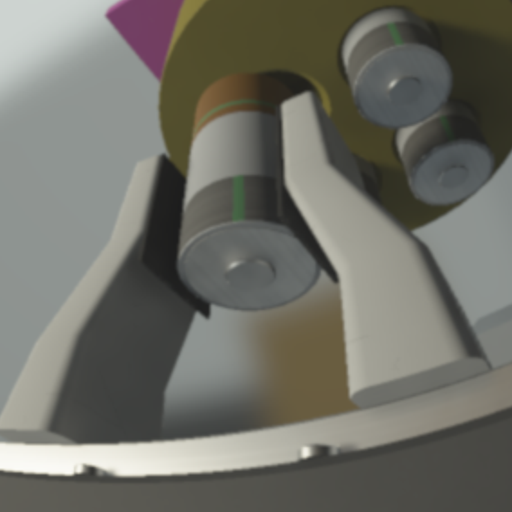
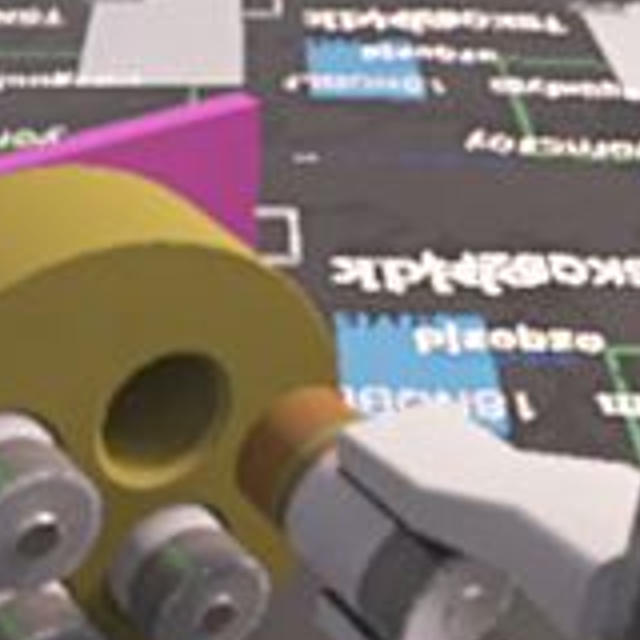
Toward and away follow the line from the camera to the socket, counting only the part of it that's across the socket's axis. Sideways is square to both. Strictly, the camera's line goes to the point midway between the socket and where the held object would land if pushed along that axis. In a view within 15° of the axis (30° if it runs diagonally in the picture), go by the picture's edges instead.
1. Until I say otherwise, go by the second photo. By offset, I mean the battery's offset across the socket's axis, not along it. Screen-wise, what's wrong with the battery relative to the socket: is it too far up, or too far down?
It's too far up on the screen.

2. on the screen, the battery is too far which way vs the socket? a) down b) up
b

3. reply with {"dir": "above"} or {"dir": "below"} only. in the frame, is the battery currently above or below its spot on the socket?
{"dir": "above"}

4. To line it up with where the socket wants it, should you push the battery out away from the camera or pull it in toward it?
Pull in

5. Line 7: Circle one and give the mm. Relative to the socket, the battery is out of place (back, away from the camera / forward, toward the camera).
Back, away from the camera, 9.1 mm

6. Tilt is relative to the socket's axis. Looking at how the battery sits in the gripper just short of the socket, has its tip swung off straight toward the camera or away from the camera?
Its tip has swung 2.9° toward the camera.
